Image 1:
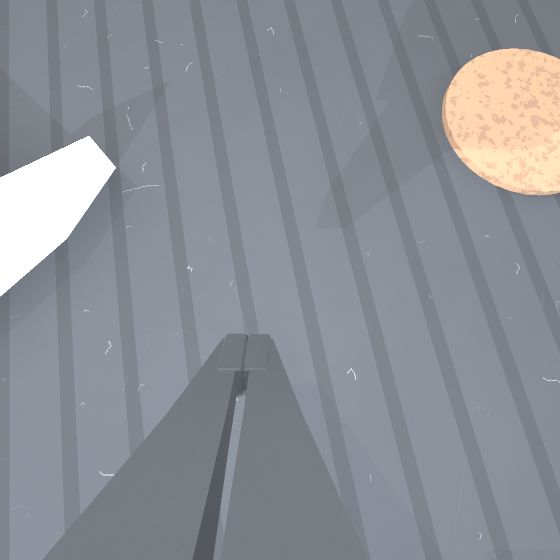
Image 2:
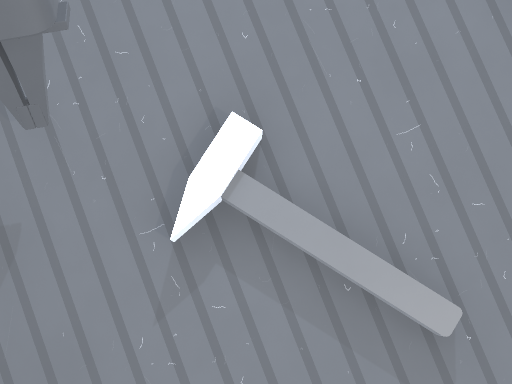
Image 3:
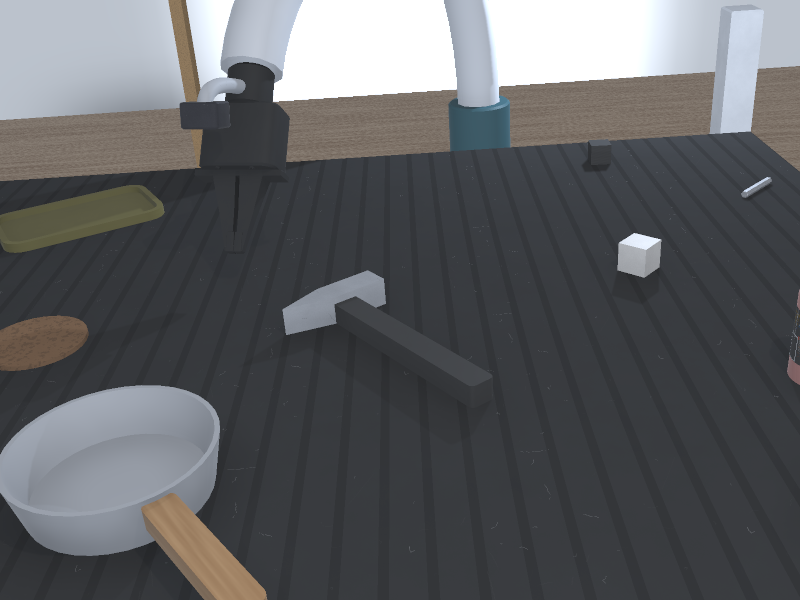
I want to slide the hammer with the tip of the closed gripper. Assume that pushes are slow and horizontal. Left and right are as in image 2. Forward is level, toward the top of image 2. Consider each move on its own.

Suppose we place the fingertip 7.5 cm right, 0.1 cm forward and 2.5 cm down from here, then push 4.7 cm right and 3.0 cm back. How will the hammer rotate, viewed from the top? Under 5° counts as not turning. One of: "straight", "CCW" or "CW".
straight

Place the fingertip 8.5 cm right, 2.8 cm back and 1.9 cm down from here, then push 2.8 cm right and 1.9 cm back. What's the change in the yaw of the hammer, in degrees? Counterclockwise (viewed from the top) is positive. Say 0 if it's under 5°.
22

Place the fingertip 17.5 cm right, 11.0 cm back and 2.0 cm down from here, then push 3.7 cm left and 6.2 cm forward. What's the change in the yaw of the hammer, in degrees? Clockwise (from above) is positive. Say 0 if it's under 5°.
-24

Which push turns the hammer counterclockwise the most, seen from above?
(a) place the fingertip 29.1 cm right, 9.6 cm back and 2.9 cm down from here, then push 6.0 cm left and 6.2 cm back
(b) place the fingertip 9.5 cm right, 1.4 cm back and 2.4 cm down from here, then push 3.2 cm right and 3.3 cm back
(b)

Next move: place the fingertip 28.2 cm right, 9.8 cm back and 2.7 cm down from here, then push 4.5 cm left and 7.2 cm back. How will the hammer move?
It slides, and turns clockwise by about 25° (seen from above).

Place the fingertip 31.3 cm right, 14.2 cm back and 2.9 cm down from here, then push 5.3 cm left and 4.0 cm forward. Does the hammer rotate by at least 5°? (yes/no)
no

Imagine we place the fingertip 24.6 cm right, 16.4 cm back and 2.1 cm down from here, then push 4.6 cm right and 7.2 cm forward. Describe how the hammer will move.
It slides, and turns counterclockwise by about 20° (seen from above).

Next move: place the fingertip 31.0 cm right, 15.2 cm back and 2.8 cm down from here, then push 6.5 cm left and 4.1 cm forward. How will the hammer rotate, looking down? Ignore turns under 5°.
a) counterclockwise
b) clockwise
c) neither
c

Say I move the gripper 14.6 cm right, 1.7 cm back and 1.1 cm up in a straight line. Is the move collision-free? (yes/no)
yes
